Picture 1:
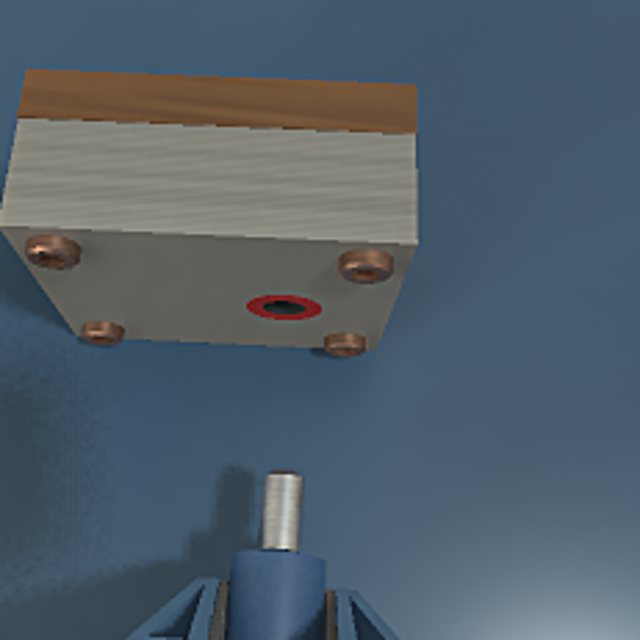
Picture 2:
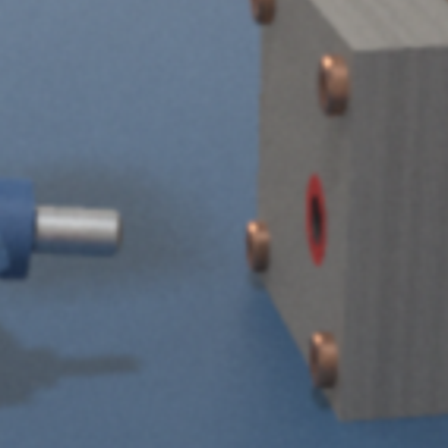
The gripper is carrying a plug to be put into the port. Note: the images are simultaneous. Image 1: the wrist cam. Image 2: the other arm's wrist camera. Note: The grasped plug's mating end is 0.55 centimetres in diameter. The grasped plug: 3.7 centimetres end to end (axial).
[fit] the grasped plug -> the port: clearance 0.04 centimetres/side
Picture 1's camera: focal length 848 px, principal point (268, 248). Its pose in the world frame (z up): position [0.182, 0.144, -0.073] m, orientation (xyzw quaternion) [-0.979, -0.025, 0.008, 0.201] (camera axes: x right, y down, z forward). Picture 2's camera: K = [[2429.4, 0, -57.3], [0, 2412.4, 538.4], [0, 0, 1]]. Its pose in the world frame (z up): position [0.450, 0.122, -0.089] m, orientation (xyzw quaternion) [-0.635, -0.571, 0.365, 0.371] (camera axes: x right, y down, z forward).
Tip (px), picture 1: (284, 473)
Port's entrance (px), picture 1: (284, 307)
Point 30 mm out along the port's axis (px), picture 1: (273, 523)
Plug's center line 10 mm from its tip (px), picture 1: (279, 551)
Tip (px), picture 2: (120, 234)
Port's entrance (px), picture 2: (316, 220)
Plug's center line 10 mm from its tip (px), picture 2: (35, 230)
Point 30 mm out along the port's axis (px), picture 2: (64, 236)
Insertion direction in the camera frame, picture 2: [1.00, -0.07, 0.06]
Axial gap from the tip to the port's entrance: 24 mm
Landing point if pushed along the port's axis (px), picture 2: (318, 221)
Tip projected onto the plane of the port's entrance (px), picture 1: (291, 307)
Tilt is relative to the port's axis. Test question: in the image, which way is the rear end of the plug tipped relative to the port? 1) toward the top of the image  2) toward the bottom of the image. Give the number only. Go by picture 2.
1
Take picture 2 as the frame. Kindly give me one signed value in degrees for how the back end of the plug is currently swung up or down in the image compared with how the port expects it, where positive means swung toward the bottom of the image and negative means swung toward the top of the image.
-7°
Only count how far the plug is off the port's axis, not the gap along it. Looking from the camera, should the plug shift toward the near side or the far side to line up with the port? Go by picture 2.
Far side
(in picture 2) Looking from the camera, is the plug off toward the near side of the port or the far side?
Near side
